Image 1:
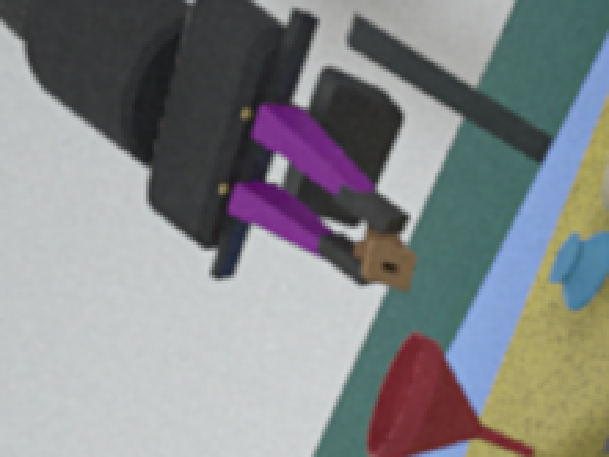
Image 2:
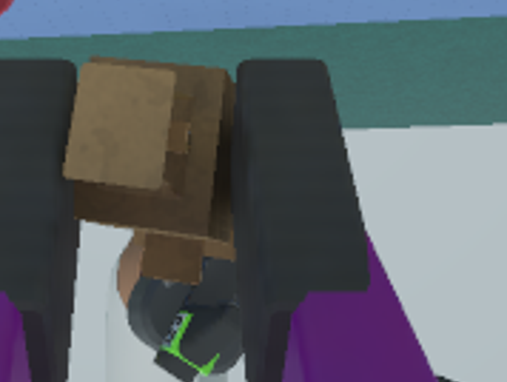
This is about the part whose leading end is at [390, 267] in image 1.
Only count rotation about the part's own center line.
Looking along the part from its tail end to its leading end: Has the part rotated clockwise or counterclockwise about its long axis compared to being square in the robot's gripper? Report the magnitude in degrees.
8° clockwise

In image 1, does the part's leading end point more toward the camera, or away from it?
toward
